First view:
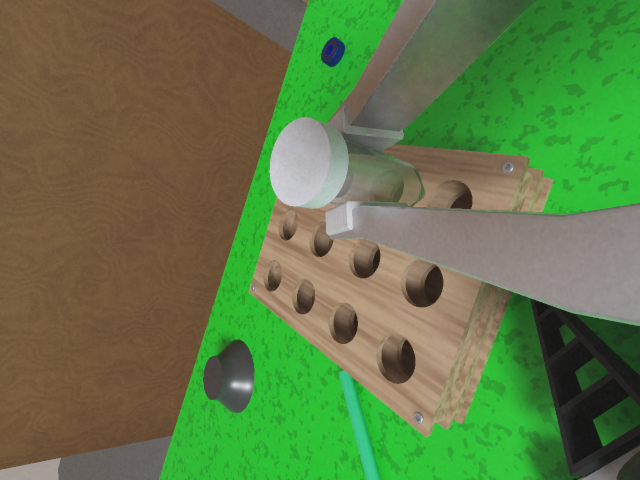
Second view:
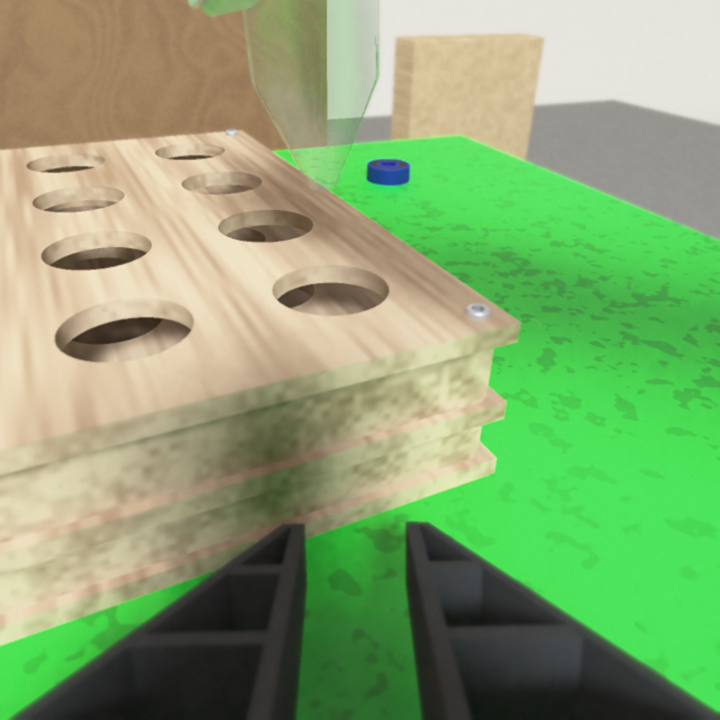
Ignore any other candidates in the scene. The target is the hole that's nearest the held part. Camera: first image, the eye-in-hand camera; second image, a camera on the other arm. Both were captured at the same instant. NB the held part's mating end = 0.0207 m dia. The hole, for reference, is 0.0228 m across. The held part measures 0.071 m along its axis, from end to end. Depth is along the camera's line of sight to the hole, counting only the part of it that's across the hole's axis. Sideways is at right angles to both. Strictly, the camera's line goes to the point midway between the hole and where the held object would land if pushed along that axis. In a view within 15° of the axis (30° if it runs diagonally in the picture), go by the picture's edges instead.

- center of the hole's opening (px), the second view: (330, 288)
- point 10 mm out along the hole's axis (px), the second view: (330, 239)
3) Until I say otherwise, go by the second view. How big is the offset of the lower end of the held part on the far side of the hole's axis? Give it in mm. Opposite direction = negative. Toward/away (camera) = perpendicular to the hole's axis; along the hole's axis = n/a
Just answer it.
2.1
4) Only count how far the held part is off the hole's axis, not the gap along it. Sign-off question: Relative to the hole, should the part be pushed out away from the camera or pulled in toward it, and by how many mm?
In toward the camera, 2.1 mm
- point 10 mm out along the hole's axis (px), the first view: (437, 199)
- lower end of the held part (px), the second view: (322, 184)
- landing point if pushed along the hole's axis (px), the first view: (443, 204)
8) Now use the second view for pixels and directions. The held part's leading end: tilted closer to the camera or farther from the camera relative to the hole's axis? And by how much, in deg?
9° farther
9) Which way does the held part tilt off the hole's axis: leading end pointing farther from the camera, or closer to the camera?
farther
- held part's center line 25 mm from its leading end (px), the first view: (387, 185)
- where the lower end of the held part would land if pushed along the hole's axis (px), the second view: (323, 283)
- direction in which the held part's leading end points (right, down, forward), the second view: [0.03, 0.75, 0.66]
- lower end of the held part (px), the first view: (419, 193)
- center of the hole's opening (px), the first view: (448, 204)
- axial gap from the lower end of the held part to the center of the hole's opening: 19.7 mm
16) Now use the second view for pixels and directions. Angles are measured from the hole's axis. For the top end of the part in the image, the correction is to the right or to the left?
right
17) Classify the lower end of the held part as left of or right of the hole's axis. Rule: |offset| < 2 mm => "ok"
ok
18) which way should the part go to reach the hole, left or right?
right
